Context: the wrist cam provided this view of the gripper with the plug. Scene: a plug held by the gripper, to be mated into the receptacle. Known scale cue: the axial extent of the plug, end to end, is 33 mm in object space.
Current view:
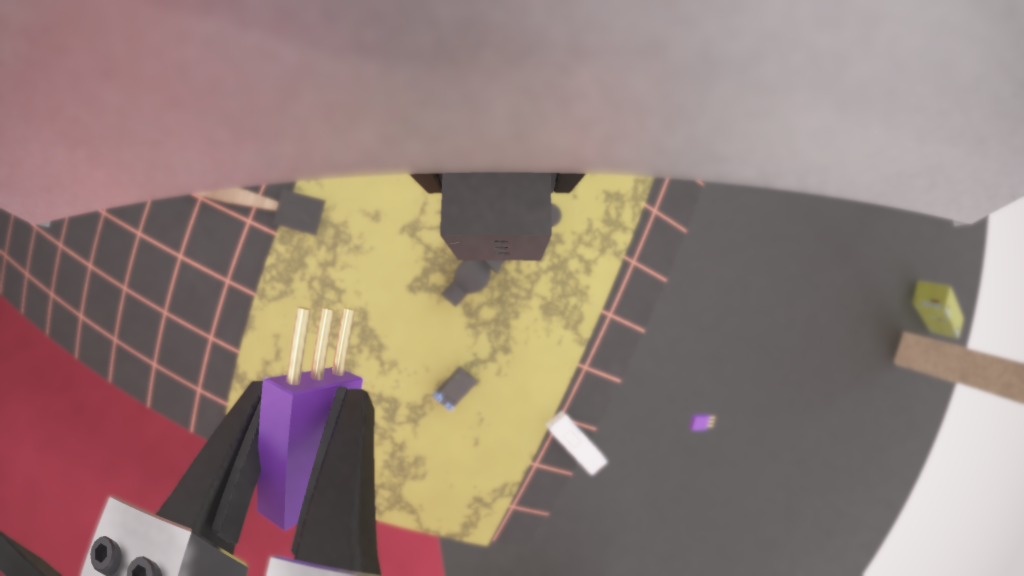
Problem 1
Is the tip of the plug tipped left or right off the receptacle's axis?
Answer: right
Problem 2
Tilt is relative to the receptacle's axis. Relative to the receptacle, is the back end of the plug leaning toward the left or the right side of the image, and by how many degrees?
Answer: Toward the left side, 11 degrees
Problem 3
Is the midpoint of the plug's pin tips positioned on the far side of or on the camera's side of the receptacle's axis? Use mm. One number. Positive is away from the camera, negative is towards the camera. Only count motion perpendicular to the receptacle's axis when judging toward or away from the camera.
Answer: -12
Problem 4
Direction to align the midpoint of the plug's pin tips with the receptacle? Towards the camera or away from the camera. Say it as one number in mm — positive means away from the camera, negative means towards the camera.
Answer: 12
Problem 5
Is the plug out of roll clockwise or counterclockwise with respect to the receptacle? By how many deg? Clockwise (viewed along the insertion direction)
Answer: counterclockwise, 15°
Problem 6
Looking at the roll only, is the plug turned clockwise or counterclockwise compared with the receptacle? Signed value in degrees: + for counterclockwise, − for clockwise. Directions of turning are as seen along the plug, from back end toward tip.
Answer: 15
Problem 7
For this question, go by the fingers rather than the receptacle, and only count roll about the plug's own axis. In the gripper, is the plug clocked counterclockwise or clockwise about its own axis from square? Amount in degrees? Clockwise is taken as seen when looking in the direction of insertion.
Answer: counterclockwise, 16°
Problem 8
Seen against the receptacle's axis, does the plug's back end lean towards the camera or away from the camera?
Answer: away
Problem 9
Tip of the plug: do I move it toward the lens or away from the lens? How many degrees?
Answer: Away from the lens, 10°
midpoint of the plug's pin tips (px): (328,308)
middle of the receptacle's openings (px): (501,248)
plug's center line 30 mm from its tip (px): (305,487)
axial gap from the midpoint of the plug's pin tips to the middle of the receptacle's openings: 12 mm
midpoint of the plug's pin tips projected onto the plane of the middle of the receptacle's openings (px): (333,226)
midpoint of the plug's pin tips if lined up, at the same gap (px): (501,315)
